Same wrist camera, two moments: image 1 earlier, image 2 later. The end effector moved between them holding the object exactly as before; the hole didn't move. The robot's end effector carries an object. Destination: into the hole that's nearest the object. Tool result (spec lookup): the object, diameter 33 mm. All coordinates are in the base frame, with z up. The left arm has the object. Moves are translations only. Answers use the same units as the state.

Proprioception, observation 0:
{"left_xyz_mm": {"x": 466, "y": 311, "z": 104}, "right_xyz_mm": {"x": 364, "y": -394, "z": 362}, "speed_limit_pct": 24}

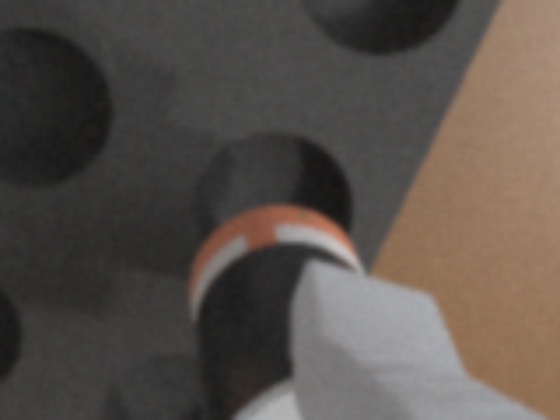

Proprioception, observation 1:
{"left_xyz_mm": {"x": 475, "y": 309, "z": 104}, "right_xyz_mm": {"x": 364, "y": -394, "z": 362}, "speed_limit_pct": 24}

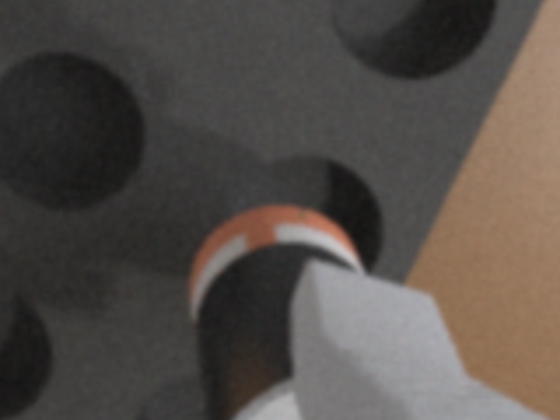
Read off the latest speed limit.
24%
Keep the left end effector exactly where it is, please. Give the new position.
{"x": 475, "y": 309, "z": 104}
